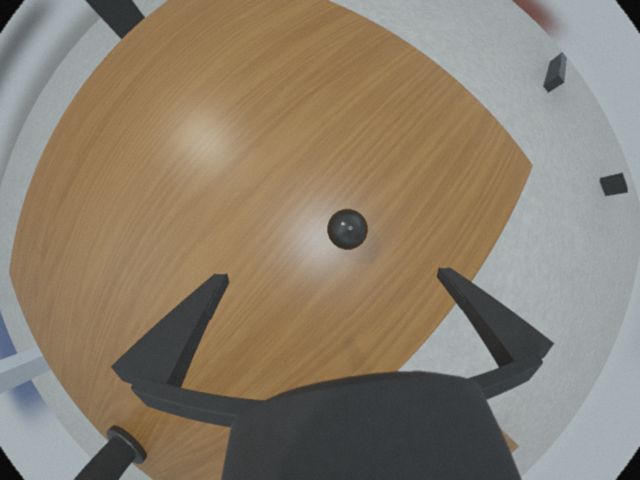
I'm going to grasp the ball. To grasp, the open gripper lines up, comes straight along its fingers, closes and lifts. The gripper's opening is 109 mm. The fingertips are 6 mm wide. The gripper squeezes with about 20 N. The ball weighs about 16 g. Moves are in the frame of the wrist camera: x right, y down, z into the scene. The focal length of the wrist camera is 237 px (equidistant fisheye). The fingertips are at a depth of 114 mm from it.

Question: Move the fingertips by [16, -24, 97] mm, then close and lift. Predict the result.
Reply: It's held firmly, and lifts cleanly.

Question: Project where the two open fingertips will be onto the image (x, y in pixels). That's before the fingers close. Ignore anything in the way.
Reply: [286, 234] and [403, 232]
